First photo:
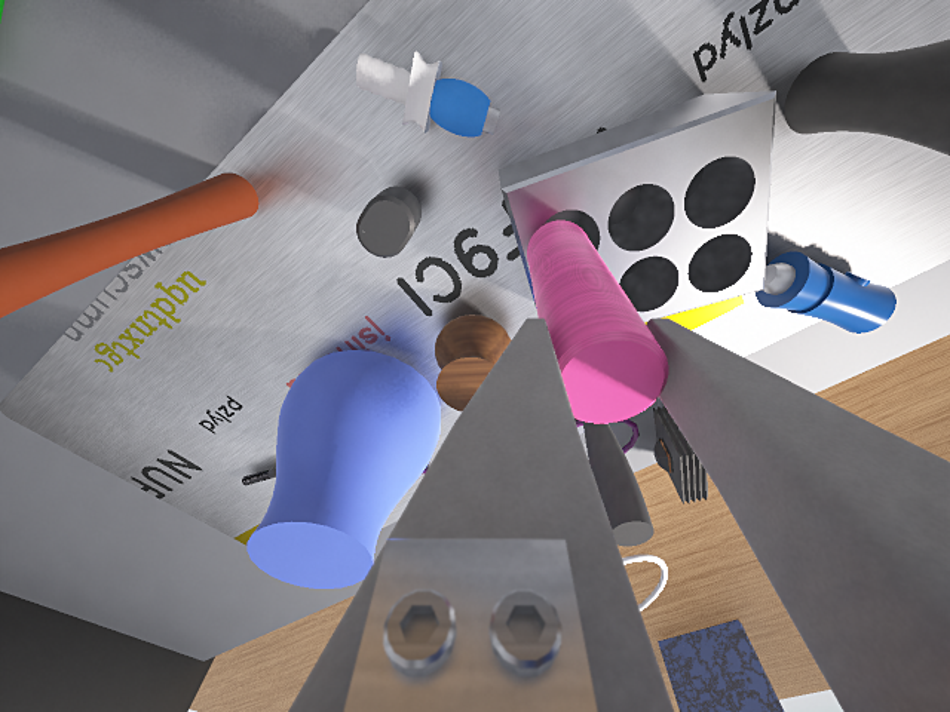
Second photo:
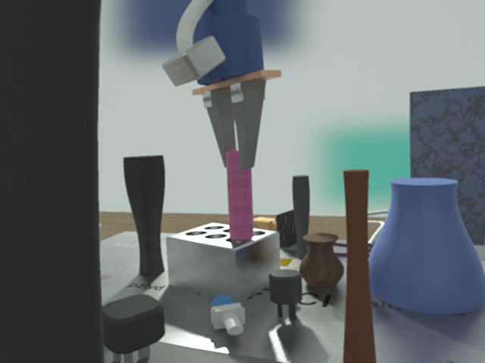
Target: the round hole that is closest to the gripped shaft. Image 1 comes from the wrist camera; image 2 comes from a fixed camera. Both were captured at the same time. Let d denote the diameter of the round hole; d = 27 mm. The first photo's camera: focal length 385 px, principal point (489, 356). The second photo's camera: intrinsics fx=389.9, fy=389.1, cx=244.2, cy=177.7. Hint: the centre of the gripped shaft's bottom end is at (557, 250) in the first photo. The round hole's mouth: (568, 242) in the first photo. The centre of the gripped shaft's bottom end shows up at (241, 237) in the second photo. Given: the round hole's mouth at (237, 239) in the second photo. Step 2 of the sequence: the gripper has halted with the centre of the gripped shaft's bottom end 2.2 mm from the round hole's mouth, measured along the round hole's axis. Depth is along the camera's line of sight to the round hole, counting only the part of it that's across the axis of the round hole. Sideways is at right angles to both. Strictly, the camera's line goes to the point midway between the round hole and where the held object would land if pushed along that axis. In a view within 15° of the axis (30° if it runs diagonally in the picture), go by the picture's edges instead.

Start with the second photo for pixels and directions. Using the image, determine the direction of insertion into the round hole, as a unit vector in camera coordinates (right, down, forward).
[0.05, 0.99, 0.10]
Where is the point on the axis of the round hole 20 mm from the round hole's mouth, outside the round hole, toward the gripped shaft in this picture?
(236, 221)
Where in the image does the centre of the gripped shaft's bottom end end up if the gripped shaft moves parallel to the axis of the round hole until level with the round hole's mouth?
(241, 239)
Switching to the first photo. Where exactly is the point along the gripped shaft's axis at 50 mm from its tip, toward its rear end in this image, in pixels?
(577, 301)
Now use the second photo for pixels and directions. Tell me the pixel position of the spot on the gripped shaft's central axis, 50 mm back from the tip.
(239, 191)
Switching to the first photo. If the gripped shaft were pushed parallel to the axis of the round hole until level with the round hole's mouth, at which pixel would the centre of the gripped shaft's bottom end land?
(556, 249)
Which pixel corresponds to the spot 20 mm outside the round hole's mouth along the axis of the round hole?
(577, 258)
